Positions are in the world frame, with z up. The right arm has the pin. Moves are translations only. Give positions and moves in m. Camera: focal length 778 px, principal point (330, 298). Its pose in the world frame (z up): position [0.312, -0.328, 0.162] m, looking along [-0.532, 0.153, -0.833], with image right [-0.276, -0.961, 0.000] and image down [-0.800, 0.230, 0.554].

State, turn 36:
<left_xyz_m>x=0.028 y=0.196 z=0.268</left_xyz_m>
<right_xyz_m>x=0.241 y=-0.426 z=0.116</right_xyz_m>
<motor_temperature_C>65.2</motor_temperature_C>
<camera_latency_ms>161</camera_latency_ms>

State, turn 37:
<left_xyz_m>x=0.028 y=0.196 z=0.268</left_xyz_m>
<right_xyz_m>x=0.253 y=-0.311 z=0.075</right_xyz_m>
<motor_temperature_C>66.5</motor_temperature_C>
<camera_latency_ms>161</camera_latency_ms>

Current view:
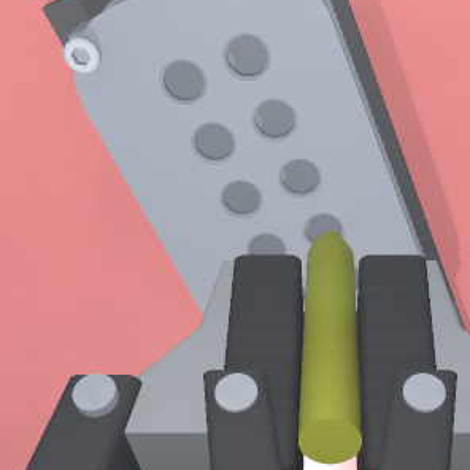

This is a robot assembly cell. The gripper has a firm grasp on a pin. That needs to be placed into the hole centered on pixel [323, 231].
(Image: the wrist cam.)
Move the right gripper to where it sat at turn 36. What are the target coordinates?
x=0.241 y=-0.426 z=0.116

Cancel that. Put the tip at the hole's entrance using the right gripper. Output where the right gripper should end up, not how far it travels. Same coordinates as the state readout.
x=0.236 y=-0.305 z=0.038

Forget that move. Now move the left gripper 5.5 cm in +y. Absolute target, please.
x=0.028 y=0.251 z=0.268

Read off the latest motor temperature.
66.5 C
